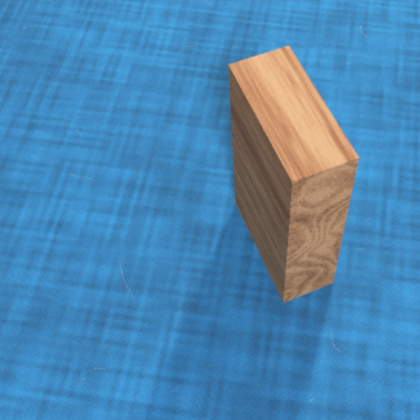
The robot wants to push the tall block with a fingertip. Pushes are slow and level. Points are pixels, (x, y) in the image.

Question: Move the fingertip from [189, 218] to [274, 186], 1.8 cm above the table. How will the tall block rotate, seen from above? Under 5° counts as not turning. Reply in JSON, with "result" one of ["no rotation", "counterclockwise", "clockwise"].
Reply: {"result": "clockwise"}
